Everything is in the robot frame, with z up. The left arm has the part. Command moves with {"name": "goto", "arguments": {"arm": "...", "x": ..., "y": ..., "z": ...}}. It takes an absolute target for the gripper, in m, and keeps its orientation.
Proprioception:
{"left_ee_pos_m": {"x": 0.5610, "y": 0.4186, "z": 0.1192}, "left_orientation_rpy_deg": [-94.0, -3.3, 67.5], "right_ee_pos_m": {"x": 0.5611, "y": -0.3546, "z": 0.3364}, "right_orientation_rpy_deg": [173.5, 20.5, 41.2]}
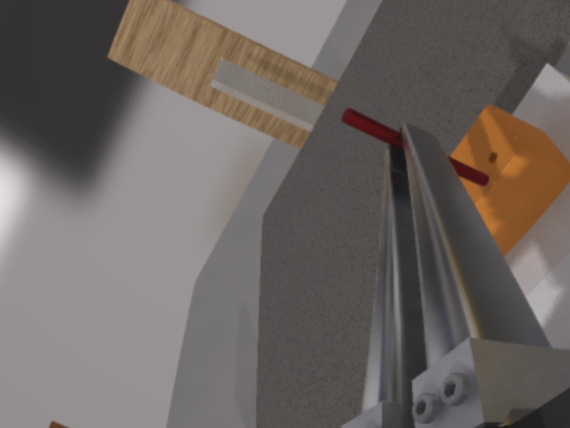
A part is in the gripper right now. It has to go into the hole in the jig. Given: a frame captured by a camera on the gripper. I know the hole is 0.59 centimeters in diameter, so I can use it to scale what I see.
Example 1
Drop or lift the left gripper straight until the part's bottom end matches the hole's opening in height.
{"name": "goto", "arguments": {"arm": "left", "x": 0.5610, "y": 0.4186, "z": 0.1082}}
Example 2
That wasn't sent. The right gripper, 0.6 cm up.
{"name": "goto", "arguments": {"arm": "right", "x": 0.5611, "y": -0.3546, "z": 0.3424}}
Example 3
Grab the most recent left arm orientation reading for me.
[-94.0, -3.3, 67.5]
